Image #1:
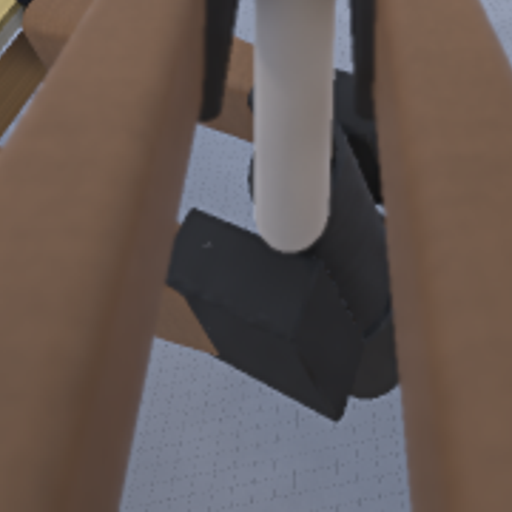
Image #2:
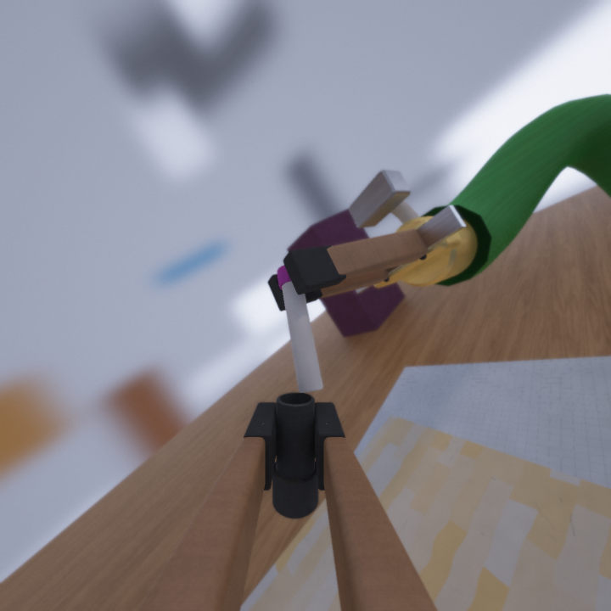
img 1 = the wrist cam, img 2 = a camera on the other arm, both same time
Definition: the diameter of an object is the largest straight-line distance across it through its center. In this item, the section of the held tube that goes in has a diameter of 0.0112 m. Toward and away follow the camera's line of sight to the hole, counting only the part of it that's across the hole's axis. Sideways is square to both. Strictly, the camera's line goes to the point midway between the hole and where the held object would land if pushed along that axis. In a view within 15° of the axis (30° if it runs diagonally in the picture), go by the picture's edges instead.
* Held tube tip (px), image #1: (291, 211)
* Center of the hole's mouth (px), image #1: (296, 159)
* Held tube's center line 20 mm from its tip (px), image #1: (293, 111)
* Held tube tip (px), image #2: (311, 390)
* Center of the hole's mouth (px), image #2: (295, 398)
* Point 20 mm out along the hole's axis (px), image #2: (295, 352)
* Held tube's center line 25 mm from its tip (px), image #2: (301, 337)
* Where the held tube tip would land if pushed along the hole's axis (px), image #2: (311, 395)
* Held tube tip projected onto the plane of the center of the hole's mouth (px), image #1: (295, 219)

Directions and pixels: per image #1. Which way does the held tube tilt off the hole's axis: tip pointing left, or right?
Left

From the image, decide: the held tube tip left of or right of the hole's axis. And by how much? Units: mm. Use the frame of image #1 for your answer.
4 mm left

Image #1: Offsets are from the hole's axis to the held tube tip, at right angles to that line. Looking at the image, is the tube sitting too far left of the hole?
Yes

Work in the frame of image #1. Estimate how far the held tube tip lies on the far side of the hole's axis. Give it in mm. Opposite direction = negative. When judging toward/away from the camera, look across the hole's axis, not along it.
-7

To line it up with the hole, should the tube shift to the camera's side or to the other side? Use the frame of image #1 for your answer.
the other side
